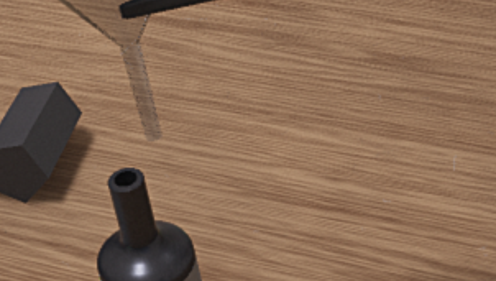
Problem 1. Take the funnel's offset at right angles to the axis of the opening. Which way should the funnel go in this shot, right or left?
It should go left.
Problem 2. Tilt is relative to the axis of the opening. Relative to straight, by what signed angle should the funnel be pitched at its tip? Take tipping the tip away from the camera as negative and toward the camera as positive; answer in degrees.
-12°
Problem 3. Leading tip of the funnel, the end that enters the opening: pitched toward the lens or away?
Toward the lens
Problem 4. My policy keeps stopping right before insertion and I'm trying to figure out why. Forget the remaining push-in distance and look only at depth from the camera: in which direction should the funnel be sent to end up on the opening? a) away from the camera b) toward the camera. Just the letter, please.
b
